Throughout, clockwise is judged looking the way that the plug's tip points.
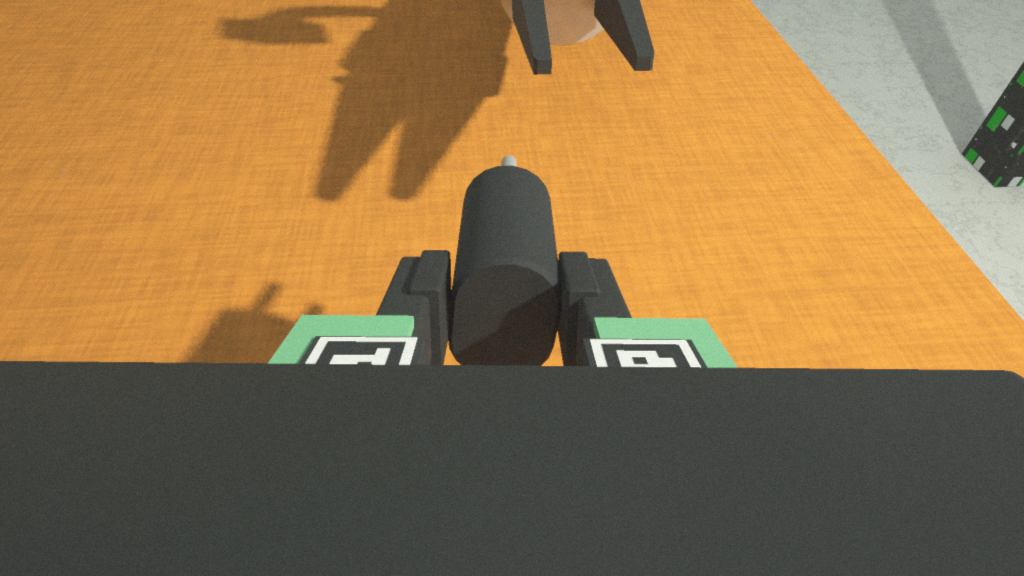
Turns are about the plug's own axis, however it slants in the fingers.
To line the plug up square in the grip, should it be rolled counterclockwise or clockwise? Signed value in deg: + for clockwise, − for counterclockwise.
-6
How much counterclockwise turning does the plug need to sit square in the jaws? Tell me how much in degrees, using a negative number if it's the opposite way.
6
